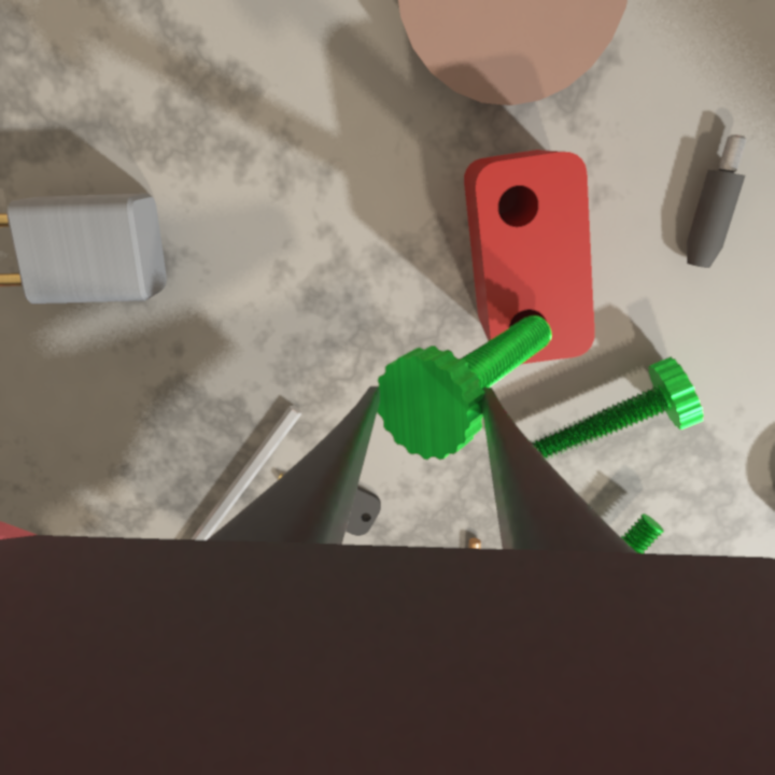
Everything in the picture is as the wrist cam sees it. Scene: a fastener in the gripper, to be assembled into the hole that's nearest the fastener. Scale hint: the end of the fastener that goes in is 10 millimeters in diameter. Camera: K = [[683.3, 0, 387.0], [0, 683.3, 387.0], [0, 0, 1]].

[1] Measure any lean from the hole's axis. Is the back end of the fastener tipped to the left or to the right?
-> left
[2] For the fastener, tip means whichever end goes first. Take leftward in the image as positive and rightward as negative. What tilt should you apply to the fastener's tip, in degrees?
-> 33°
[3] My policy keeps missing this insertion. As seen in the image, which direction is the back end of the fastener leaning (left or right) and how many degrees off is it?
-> Left, 33 degrees
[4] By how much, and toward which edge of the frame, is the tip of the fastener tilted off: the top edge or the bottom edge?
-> 3° toward the top edge
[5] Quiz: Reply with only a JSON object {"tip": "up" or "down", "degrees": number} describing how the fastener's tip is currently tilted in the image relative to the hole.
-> {"tip": "up", "degrees": 3}
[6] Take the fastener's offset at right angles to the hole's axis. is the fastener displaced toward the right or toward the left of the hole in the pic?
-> toward the right
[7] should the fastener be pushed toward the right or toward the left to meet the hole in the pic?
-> toward the left
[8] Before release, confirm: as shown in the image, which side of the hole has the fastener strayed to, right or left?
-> Right
